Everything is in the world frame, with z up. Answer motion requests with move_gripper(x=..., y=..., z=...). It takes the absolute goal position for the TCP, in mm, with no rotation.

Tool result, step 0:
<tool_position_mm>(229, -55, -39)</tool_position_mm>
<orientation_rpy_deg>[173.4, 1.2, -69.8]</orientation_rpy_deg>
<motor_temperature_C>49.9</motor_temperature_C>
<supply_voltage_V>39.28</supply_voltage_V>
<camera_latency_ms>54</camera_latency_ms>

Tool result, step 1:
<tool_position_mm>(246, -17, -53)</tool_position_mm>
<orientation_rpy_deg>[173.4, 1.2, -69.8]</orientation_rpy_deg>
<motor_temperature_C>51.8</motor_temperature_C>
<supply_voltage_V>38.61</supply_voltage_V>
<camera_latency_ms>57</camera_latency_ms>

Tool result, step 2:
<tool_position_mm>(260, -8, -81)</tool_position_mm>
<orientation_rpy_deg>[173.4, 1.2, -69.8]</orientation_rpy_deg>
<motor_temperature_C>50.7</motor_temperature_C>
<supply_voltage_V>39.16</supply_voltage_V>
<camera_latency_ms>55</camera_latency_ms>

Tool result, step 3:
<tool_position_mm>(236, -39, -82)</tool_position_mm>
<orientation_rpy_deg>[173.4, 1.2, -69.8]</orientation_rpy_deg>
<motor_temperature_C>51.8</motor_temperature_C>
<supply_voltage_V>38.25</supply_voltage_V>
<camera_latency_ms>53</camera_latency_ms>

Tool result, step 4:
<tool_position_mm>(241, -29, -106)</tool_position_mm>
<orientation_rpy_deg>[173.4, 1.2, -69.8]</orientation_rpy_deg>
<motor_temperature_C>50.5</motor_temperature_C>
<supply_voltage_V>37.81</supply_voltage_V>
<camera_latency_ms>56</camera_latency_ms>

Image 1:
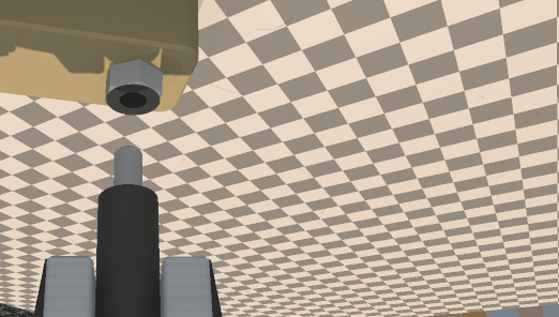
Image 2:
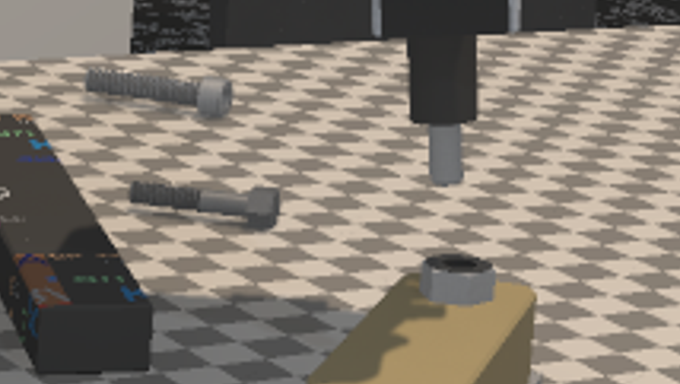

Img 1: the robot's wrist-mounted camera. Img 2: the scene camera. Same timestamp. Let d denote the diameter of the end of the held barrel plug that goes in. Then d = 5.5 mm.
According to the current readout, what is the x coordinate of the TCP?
241
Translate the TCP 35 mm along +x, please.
move_gripper(x=276, y=-29, z=-106)
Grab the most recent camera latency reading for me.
56 ms
